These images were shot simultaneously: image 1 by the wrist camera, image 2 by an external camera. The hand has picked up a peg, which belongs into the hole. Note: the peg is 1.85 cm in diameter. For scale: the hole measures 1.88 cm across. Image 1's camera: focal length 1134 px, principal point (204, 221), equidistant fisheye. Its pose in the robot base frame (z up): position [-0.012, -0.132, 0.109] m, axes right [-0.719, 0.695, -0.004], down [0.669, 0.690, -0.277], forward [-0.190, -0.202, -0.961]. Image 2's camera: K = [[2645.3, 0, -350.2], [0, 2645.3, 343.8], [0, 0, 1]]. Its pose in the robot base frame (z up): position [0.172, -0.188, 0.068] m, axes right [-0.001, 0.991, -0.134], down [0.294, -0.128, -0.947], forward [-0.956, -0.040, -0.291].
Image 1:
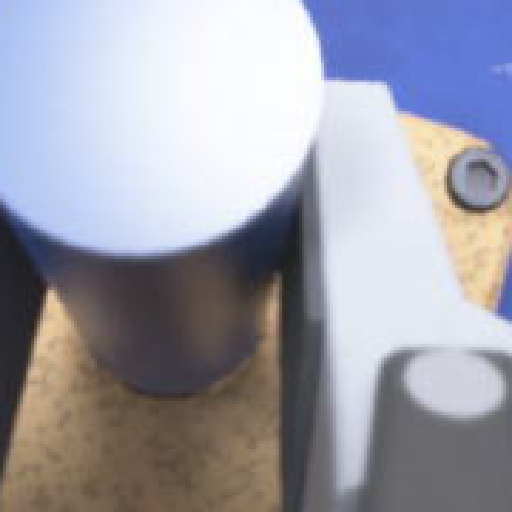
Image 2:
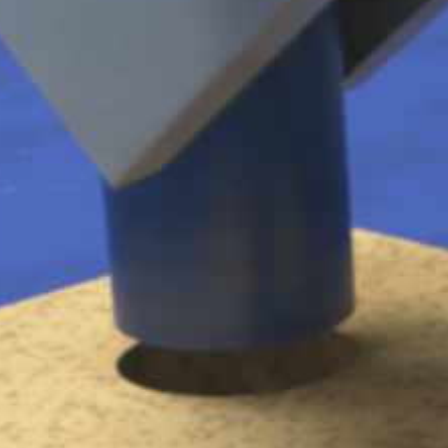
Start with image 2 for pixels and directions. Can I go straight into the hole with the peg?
Yes. It's lined up and straight, so push it straight in.
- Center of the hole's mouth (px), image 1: (172, 304)
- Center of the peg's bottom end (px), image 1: (171, 297)
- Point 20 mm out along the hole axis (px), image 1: (164, 253)
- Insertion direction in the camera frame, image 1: [0.00, 0.28, 0.96]
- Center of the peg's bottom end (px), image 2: (233, 311)
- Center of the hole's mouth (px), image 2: (236, 356)
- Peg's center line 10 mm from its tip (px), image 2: (224, 187)
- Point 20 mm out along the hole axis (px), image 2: (218, 107)
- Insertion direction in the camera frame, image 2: [0.13, 0.95, 0.29]
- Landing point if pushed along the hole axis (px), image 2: (236, 357)
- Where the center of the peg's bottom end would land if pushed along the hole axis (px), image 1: (172, 305)
